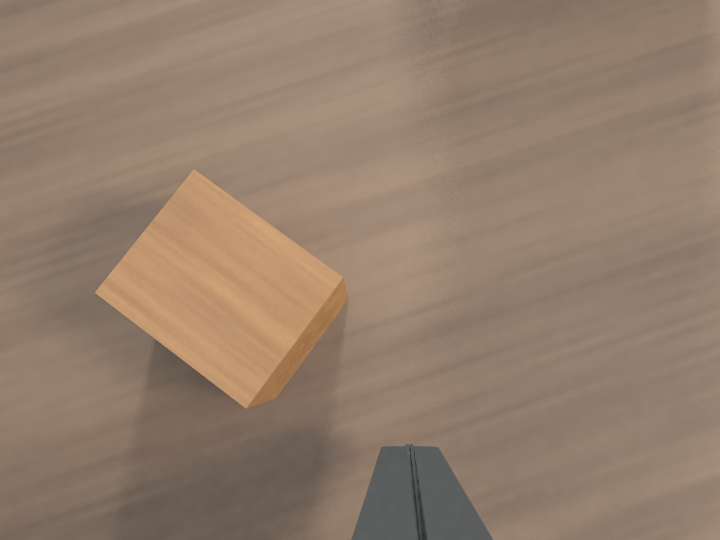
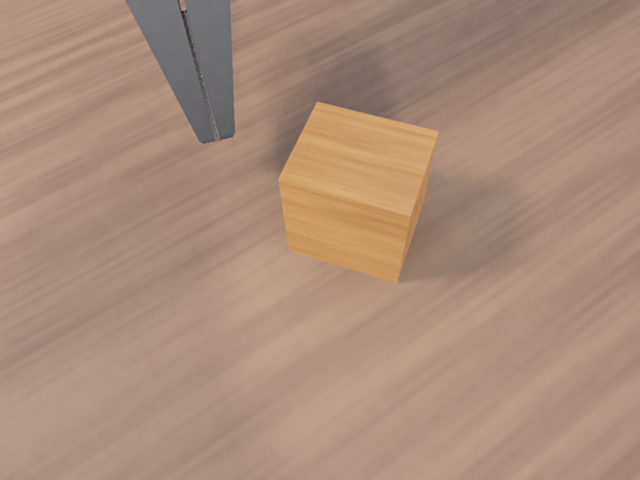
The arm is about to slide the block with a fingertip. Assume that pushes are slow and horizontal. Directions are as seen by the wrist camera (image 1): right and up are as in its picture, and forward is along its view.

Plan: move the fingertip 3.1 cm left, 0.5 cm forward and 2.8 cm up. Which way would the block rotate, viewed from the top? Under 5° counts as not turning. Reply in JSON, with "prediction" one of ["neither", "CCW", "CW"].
{"prediction": "neither"}
